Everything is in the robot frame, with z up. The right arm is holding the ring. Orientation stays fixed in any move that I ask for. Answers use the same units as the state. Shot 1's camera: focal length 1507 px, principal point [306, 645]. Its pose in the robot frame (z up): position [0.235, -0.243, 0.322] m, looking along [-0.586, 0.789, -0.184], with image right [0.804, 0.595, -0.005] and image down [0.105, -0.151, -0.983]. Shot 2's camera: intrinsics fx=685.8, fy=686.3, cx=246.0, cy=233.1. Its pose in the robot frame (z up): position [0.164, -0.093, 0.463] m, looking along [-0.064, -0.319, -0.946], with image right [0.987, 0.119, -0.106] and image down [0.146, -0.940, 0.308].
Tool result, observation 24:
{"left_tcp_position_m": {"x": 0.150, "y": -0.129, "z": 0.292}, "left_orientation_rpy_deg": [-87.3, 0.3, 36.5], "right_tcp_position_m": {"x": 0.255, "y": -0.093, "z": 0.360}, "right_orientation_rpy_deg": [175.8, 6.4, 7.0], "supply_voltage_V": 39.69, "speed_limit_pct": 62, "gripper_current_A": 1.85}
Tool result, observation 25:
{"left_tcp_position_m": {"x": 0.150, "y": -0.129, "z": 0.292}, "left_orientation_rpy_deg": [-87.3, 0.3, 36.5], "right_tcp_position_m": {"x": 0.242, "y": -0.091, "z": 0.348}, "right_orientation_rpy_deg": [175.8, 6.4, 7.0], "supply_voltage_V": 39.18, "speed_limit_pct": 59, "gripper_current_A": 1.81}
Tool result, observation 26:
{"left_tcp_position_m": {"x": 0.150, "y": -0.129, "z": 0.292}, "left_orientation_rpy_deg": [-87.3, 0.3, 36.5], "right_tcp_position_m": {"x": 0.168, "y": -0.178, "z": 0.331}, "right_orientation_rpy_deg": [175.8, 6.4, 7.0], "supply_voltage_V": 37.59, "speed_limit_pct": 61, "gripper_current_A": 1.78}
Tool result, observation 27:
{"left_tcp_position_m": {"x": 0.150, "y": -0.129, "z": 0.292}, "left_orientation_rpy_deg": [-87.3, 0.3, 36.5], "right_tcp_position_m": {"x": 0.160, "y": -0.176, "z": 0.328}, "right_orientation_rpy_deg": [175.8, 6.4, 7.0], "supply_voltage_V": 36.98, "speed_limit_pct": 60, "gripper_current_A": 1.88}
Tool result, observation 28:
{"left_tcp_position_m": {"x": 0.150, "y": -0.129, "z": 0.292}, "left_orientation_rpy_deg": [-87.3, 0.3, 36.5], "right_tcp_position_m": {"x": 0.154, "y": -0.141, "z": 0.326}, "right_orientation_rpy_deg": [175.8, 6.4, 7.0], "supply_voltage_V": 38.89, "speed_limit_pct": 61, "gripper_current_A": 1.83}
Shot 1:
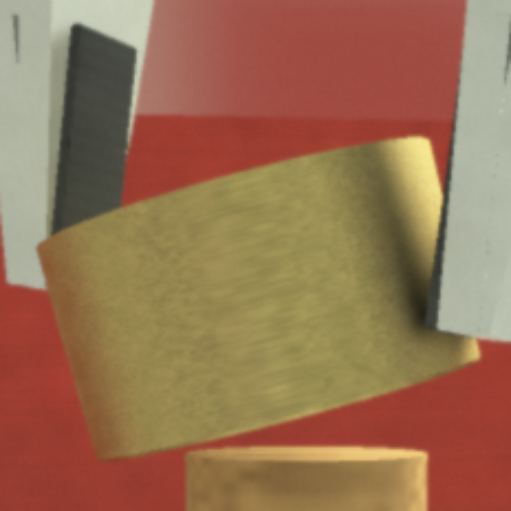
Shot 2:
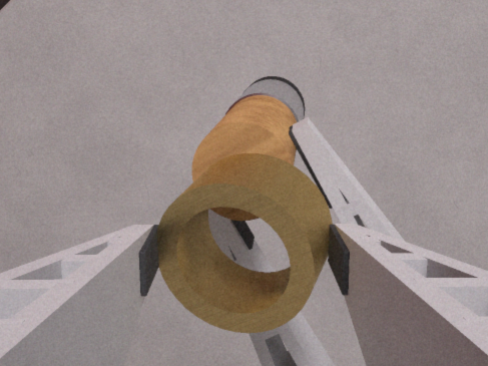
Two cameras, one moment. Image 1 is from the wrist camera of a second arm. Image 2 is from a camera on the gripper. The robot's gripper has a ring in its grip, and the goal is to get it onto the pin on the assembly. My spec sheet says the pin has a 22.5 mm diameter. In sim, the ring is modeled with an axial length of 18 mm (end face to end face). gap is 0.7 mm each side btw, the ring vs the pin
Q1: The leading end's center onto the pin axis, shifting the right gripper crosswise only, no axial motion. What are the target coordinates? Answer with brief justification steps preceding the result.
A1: Now at {"x": 0.154, "y": -0.141, "z": 0.326}
Move by {"x": -0.006, "y": 0.010, "z": 0.000}
x: 0.154 - 0.006 = 0.148
y: -0.141 + 0.010 = -0.131
z: 0.326 + 0.000 = 0.326
Answer: {"x": 0.148, "y": -0.131, "z": 0.326}
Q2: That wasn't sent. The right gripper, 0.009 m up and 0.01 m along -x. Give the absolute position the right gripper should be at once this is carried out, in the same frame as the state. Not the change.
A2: {"x": 0.144, "y": -0.141, "z": 0.335}
